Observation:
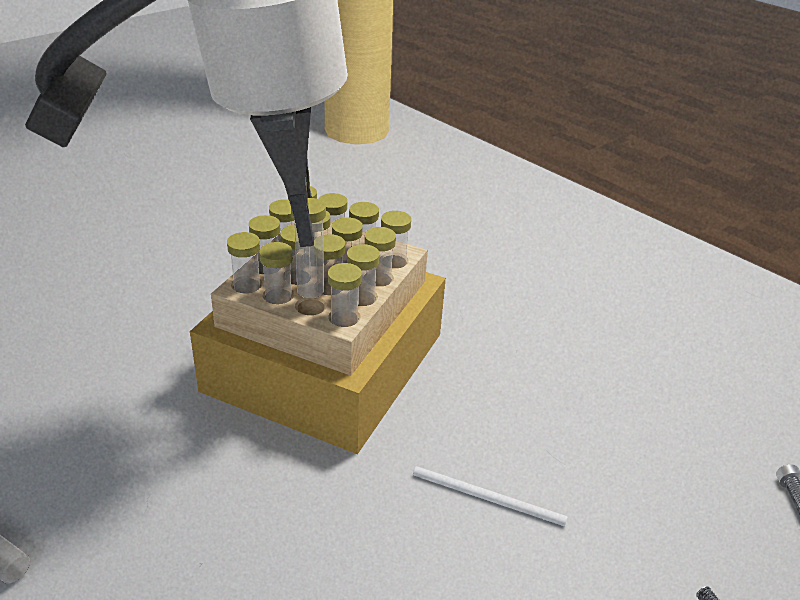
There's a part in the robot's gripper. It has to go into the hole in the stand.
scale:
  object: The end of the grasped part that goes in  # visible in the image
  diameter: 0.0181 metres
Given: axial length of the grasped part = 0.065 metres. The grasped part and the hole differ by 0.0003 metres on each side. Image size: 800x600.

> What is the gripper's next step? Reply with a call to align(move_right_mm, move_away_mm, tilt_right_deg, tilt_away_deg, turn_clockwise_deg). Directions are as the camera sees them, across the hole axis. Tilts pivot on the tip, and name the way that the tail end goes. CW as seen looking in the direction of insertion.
align(0.0, 0.0, 0, -2, 0)
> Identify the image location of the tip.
(310, 291)
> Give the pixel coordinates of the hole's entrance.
(311, 305)
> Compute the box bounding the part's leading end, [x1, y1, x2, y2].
[298, 284, 322, 298]
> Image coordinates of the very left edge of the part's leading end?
(298, 291)
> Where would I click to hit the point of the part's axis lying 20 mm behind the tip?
(310, 266)
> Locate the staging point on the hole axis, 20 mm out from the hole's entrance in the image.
(310, 281)
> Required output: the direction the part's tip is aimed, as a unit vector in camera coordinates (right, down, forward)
[-0.04, 0.82, 0.57]
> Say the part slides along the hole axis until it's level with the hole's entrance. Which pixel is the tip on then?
(311, 305)
